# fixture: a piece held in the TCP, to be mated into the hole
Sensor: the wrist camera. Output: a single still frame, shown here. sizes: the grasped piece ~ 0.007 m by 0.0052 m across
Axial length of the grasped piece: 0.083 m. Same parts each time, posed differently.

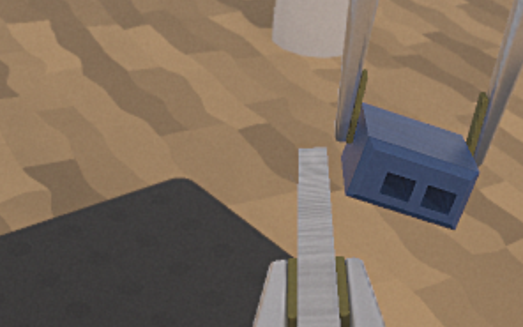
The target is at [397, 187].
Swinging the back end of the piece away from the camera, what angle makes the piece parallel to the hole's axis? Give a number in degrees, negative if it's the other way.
0

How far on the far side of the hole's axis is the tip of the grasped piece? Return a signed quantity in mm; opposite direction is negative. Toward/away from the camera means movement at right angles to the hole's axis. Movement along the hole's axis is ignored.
-12.0

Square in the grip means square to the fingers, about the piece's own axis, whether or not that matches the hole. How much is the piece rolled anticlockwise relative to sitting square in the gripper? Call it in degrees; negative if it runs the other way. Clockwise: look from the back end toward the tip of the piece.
0
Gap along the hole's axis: 1.8 mm

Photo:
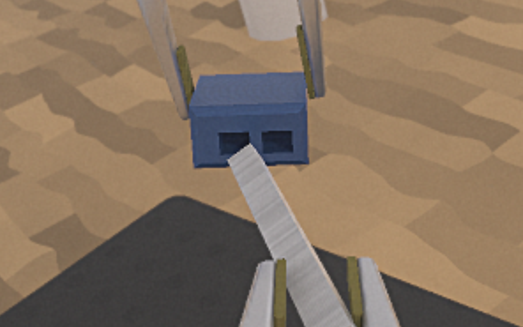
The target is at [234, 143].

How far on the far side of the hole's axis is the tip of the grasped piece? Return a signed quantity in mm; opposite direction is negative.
-1.0

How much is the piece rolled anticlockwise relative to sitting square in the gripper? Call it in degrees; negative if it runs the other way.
31
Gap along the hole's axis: 11.7 mm
